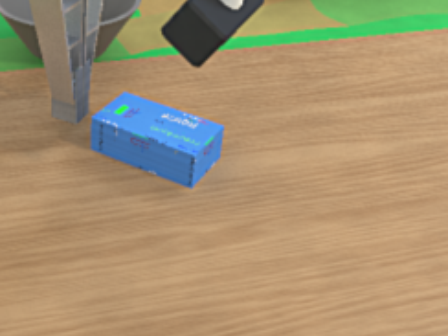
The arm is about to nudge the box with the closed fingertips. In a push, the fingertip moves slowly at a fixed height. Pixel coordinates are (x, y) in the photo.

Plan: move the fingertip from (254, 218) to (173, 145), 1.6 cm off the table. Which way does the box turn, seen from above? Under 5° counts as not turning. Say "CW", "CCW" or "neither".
neither
